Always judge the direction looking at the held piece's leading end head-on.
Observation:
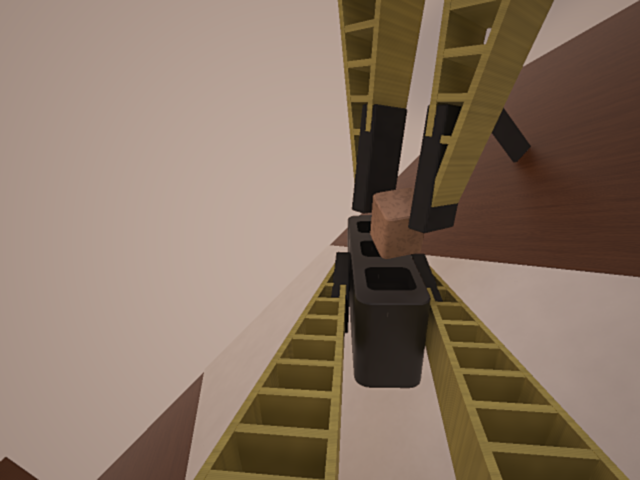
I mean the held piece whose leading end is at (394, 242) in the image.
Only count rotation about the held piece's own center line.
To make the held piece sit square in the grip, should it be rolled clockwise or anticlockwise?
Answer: clockwise

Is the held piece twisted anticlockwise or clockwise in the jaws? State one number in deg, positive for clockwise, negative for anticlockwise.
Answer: -30
